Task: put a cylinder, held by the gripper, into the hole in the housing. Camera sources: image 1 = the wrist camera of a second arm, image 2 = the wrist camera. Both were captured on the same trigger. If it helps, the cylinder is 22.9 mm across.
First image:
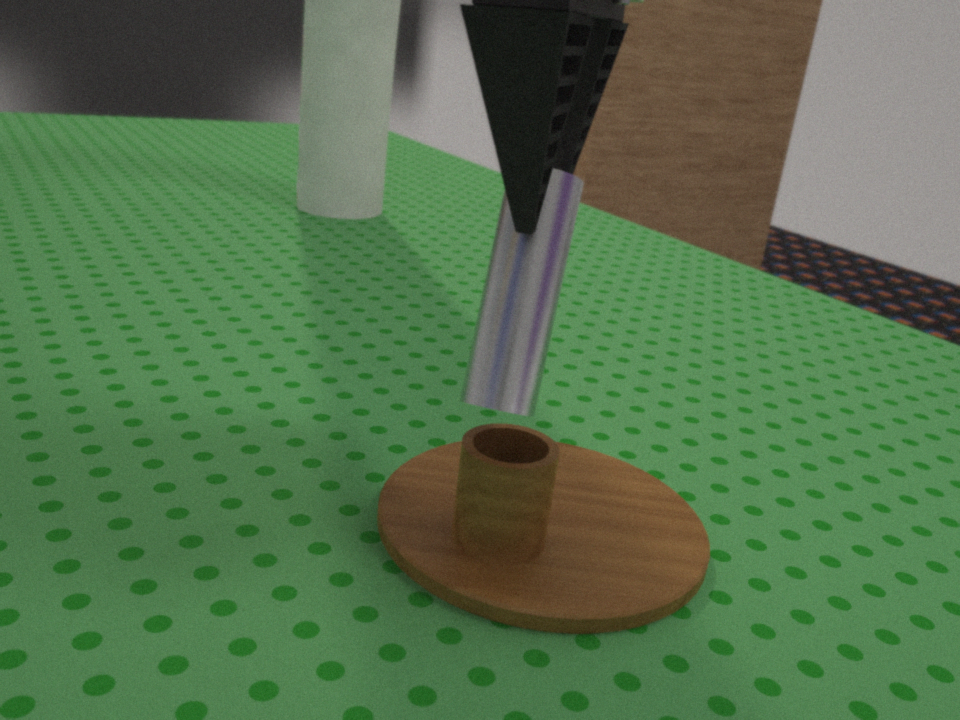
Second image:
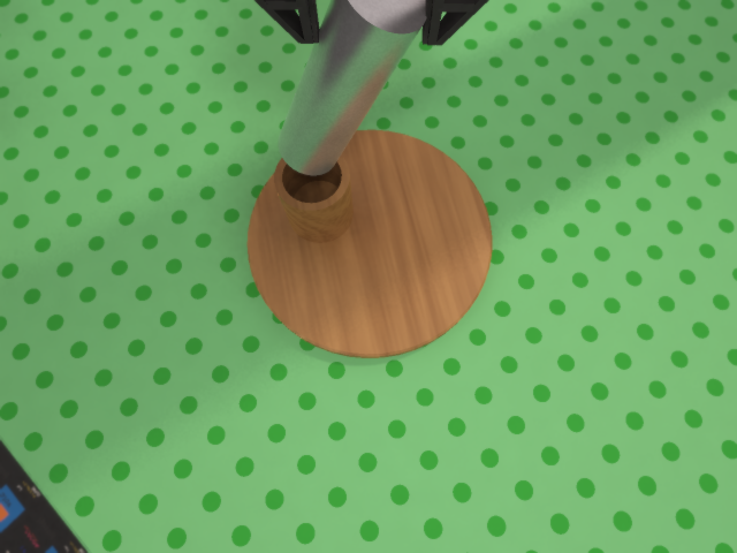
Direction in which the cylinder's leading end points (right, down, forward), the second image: [-0.39, 0.29, 0.87]
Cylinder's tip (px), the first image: [496, 408]
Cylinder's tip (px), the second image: [308, 147]
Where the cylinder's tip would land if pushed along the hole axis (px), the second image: [312, 163]
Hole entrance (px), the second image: [311, 176]
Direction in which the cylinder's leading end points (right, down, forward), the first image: [-0.21, 0.98, -0.01]
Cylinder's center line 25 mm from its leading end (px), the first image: [514, 326]
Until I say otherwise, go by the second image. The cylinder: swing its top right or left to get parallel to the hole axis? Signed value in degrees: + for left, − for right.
22
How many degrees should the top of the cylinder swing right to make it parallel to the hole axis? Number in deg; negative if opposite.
-22
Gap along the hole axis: 10.9 mm
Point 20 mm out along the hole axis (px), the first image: [519, 384]
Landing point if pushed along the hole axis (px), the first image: [492, 441]
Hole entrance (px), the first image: [510, 445]
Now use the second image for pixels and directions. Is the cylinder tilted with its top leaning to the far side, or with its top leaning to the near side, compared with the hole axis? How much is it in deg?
6° to the near side
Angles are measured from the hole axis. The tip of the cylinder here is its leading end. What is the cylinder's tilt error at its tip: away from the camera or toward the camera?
The tip is off by 6° away from the camera.
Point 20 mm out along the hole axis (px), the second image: [304, 147]
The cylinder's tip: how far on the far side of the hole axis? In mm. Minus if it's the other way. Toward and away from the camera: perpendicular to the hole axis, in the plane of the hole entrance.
5.5
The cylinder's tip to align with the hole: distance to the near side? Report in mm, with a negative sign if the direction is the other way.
5.5
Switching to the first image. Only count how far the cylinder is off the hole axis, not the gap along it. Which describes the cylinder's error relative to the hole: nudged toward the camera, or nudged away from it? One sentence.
It's nudged away from the camera.
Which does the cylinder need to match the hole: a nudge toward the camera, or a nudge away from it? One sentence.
It needs a nudge toward the camera.
